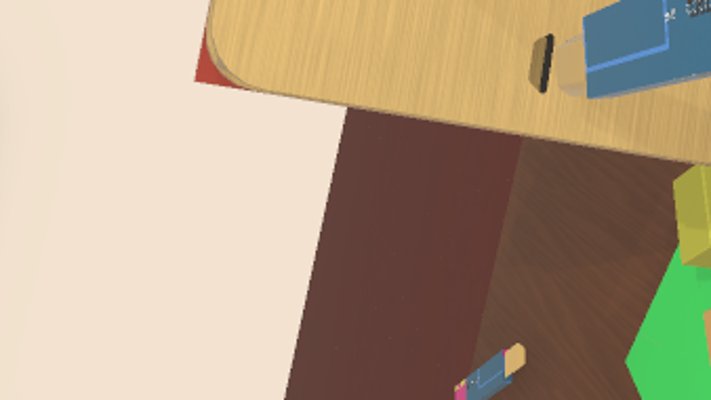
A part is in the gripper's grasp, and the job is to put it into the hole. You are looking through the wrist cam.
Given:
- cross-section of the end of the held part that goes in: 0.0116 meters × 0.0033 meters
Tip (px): [563, 68]
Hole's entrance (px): [541, 62]
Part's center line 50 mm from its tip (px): [681, 30]
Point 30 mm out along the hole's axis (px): [601, 56]
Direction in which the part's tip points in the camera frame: [-0.32, 0.15, 0.94]
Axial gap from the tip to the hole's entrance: 18 mm
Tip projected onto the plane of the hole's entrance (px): [530, 70]
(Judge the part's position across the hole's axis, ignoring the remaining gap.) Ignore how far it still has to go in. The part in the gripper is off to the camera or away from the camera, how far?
To the camera, 2 mm.
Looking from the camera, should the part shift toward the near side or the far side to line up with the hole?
Far side
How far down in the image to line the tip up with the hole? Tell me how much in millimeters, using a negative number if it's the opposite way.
-2
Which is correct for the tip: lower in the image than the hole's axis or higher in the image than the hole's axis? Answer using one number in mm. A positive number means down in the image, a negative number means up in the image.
2
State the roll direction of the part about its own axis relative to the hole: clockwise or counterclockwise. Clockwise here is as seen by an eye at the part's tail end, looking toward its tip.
Counterclockwise
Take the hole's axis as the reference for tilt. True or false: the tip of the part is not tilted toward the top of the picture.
True
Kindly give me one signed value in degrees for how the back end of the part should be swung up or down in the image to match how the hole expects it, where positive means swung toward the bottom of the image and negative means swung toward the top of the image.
+5°
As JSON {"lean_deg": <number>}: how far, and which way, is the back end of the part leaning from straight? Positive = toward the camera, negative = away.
{"lean_deg": 2}
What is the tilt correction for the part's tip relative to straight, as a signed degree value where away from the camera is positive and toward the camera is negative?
-2°
